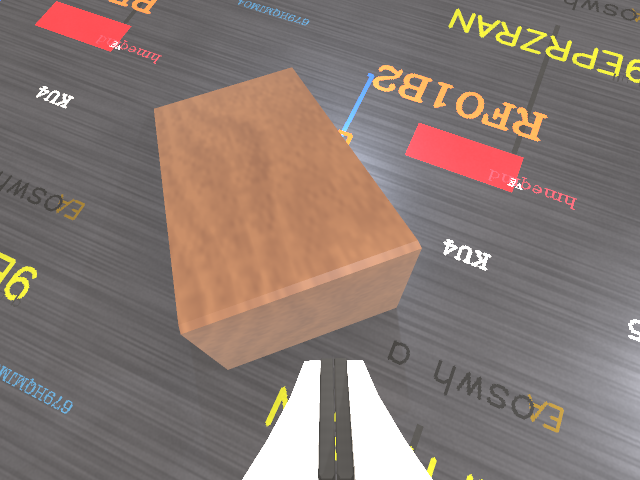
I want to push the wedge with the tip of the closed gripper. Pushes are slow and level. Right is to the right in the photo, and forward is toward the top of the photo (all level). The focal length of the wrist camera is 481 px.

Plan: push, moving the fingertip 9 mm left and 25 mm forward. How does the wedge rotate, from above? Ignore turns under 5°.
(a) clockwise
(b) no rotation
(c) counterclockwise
b
